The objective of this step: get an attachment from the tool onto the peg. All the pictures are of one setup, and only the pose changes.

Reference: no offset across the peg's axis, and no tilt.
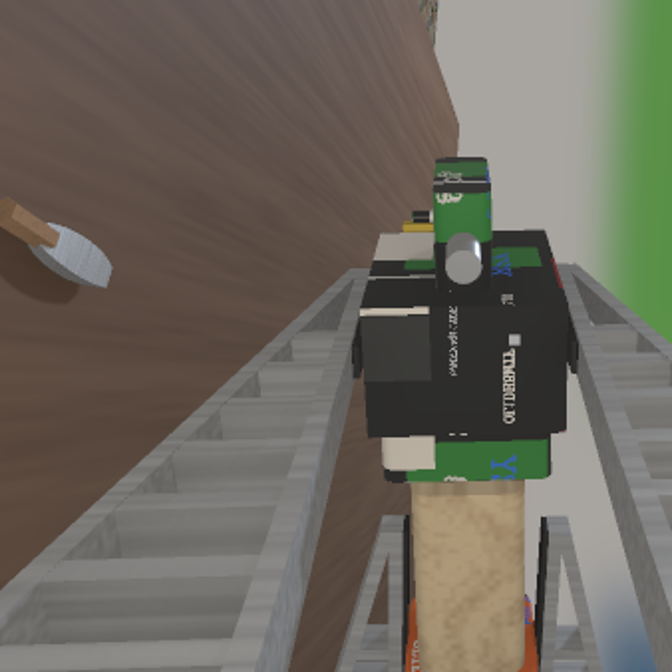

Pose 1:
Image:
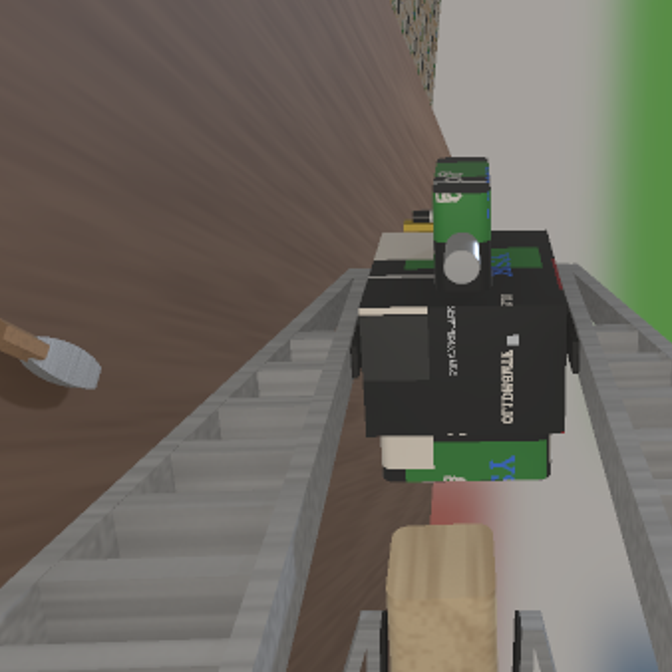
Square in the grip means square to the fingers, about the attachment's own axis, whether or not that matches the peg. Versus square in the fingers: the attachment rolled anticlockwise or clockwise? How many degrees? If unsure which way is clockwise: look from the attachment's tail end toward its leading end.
Clockwise, 1 degree
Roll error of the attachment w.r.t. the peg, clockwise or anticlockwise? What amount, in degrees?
Clockwise, 1 degree
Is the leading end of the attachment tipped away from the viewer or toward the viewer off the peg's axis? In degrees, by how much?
Away, 2 degrees
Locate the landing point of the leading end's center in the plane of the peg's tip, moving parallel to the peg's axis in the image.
(470, 558)
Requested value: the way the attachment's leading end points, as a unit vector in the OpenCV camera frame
[0.01, 0.96, 0.29]

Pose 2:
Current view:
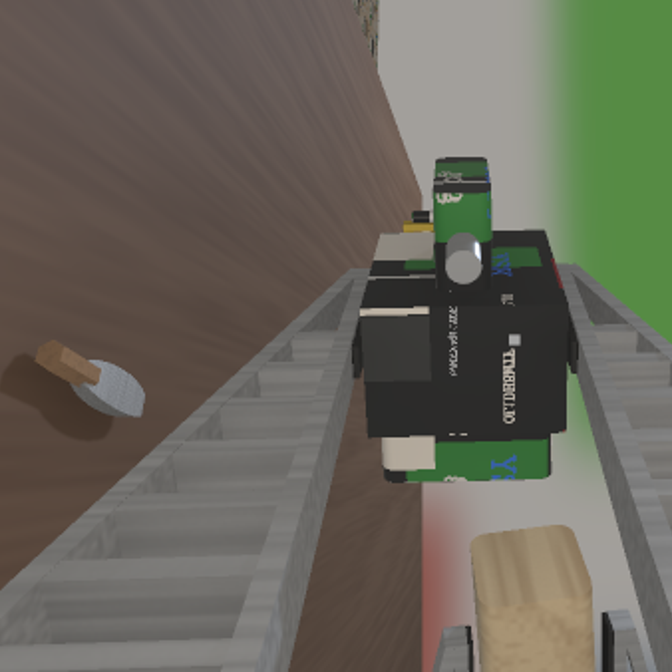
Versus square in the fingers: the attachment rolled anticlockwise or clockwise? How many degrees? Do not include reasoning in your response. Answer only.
0 degrees
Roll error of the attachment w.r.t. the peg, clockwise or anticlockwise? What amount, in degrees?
Clockwise, 5 degrees
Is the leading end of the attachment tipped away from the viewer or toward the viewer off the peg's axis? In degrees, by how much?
Away, 4 degrees
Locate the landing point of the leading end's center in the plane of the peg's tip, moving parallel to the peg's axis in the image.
(476, 549)
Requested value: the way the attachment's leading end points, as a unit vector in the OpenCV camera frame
[0.01, 0.96, 0.29]

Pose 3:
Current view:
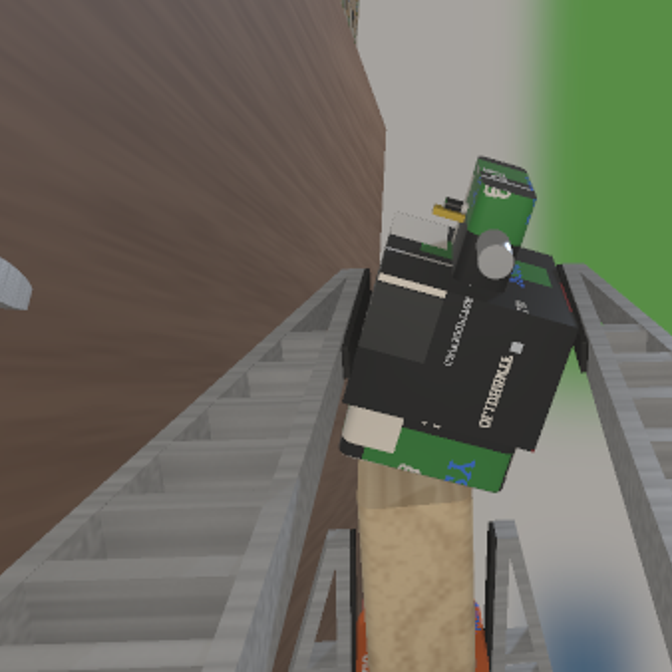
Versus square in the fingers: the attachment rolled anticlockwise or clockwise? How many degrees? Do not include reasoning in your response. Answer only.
0 degrees
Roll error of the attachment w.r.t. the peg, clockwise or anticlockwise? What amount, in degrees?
Clockwise, 5 degrees
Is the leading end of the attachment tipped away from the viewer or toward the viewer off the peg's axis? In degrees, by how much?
Toward, 1 degree
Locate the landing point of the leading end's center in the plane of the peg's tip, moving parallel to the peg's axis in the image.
(425, 468)
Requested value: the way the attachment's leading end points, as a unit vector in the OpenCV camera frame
[-0.29, 0.93, 0.23]

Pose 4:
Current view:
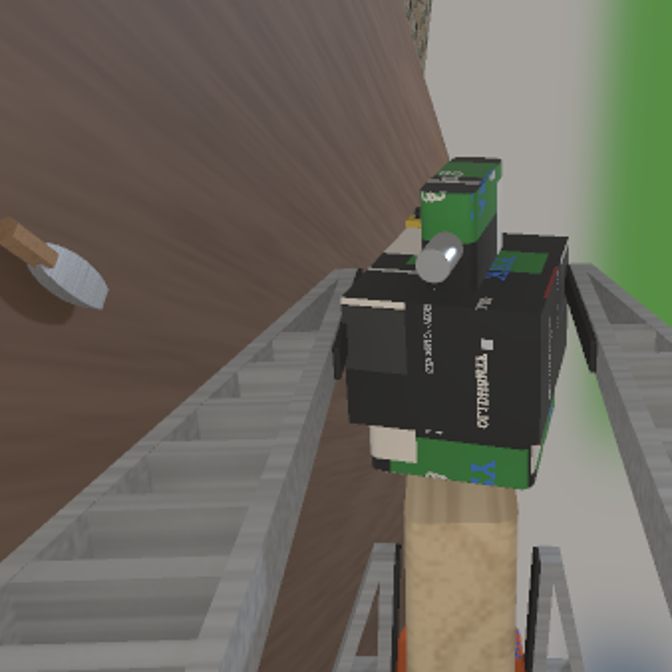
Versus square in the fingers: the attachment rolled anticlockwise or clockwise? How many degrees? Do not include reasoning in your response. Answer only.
Clockwise, 14 degrees
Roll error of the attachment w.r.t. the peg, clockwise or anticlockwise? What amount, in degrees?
Clockwise, 15 degrees
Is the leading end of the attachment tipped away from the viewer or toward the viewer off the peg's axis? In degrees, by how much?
Away, 2 degrees
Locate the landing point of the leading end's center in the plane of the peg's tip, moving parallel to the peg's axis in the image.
(468, 484)
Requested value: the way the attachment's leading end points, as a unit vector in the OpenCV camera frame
[0.01, 0.96, 0.29]

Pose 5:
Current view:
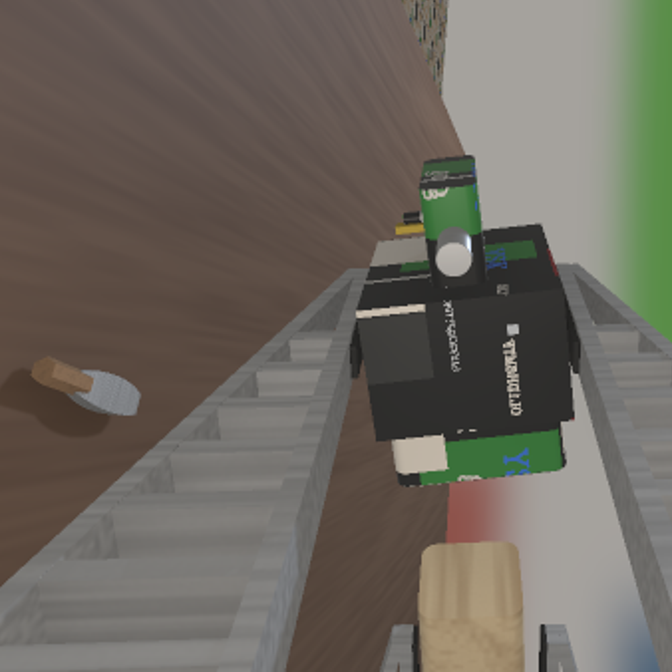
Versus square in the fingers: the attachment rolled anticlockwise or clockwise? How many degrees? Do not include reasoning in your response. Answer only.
0 degrees
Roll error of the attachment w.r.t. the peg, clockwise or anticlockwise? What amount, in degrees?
Anticlockwise, 1 degree
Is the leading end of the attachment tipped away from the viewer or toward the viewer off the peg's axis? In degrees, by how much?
Toward, 2 degrees
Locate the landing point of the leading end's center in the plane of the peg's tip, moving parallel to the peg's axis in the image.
(486, 595)
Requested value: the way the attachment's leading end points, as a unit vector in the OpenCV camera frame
[0.11, 0.96, 0.25]

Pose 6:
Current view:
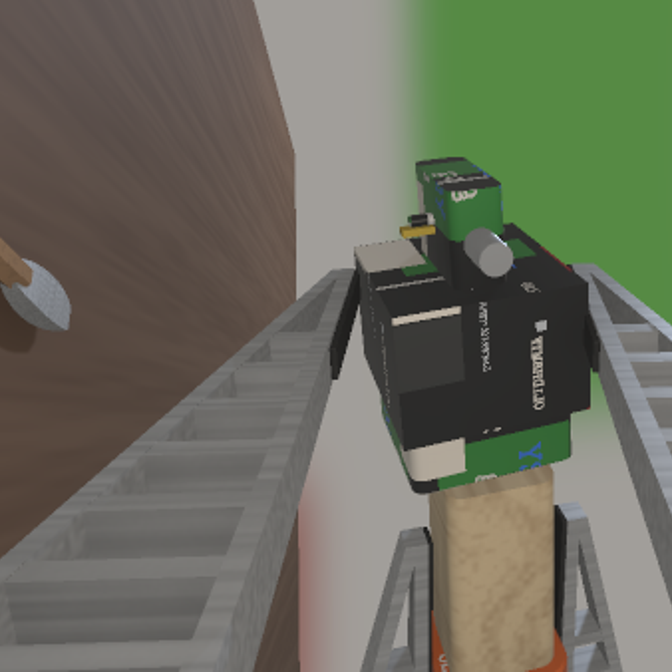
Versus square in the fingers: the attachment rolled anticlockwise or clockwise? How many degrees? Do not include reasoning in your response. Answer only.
Anticlockwise, 17 degrees
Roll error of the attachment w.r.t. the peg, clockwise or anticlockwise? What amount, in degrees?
Anticlockwise, 2 degrees
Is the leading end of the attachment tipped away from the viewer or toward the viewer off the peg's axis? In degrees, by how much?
Away, 1 degree
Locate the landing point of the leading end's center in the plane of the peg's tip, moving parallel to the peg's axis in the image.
(472, 461)
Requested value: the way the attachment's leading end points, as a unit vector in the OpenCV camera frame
[0.05, 0.96, 0.27]

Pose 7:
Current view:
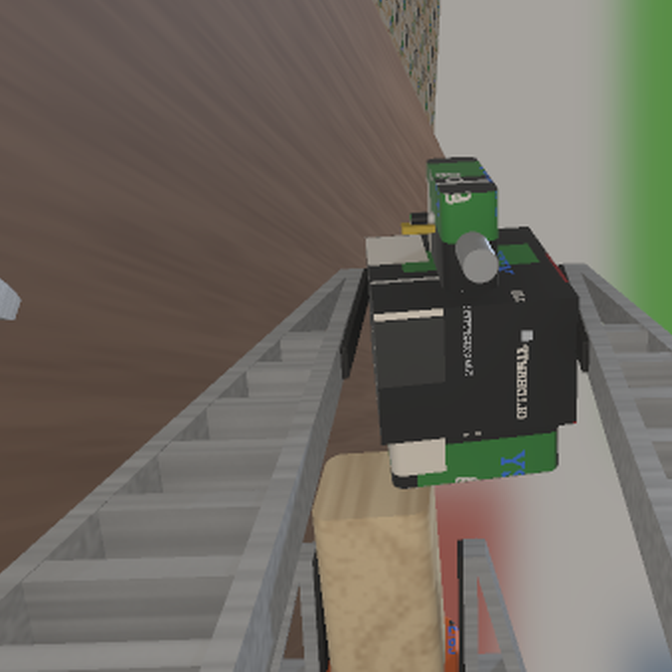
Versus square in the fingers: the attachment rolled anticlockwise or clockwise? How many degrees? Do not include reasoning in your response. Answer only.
Anticlockwise, 8 degrees
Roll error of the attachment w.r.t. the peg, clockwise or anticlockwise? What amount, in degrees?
Anticlockwise, 8 degrees
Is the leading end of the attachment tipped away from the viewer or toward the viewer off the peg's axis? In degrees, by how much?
Away, 3 degrees
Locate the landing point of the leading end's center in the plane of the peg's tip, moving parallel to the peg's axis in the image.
(467, 466)
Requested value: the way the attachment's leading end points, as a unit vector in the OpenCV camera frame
[0.01, 0.96, 0.29]
